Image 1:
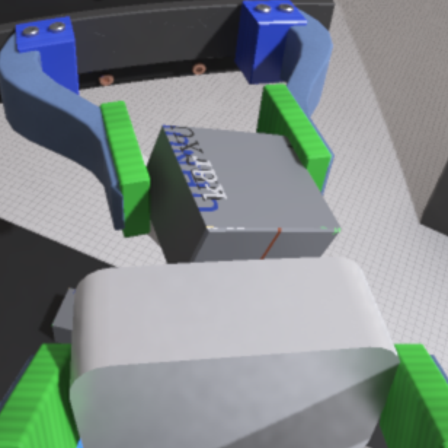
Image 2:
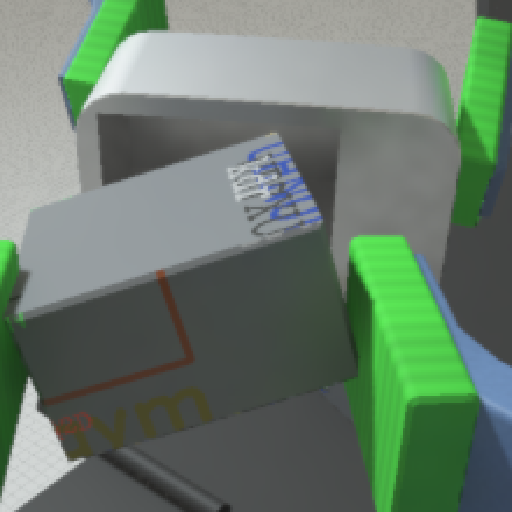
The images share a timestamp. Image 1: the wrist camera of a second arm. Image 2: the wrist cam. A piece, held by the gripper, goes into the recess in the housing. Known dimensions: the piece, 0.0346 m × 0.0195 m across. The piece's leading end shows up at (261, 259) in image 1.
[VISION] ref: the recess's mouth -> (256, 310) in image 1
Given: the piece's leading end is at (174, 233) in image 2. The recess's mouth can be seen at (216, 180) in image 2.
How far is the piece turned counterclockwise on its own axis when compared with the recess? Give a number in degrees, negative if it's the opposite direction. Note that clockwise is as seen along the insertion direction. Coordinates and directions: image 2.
17
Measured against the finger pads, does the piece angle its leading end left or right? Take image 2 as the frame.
Left
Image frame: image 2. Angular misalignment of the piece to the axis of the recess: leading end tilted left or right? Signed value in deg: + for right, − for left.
-9
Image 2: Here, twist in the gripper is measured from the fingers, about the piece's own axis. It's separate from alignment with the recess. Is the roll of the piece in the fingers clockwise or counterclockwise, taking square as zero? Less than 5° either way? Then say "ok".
Counterclockwise
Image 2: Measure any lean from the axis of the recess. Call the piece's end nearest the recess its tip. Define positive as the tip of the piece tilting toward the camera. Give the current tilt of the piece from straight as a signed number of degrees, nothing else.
-16
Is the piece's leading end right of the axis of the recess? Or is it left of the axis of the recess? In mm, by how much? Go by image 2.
Left, 3.8 mm
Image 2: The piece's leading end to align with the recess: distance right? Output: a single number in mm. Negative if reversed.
3.8
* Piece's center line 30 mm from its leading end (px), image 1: (216, 166)
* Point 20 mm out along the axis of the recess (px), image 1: (241, 248)
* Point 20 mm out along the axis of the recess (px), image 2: (195, 259)
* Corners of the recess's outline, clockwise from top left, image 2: (96, 113), (340, 129), (331, 246), (105, 228)
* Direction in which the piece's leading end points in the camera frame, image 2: [-0.09, -0.39, 0.92]
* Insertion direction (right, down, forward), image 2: [0.14, -0.58, 0.80]
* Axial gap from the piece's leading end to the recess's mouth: 15.2 mm
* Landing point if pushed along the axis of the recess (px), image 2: (192, 175)
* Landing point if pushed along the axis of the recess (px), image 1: (274, 307)
